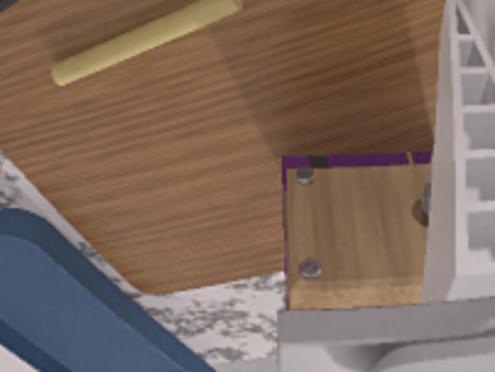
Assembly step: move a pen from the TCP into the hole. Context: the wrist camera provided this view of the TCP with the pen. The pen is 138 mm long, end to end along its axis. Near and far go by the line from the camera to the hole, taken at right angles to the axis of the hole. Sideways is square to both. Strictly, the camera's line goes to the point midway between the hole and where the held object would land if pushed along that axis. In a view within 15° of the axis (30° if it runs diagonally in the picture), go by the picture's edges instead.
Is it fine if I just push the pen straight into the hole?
Yes. It's lined up and straight, so slide it straight in.

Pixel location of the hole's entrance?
(432, 211)

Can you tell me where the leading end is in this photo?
(434, 207)

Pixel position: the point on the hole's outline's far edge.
(436, 196)

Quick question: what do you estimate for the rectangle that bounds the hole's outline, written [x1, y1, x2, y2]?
[411, 195, 453, 228]

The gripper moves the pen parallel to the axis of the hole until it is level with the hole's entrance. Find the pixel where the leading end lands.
(432, 214)

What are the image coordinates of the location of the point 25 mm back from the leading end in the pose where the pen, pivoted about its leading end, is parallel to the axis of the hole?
(449, 151)

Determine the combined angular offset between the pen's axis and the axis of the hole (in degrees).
0
